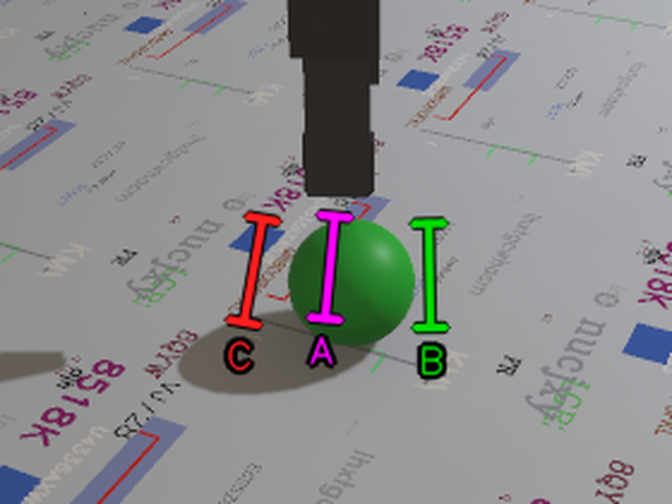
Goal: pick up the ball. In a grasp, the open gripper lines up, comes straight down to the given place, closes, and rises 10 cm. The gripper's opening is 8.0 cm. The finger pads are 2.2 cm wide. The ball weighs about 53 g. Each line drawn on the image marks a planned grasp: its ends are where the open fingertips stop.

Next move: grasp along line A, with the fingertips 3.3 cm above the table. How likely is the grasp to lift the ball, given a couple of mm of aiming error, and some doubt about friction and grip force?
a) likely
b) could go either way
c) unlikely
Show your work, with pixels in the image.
Open fingertips: [325, 318] and [334, 216]
Way in: clear.
The fingers overlap it by 2.2 cm from their tips.
Width at the pads: 5.4 cm
Once gripped, the pads press on it about 10° from head-on.
Weight: about 53 g
Center of mass: [351, 282], 1.0 cm horizontally from the middle of where it's gripped
The pads can hold that.
Answer: a
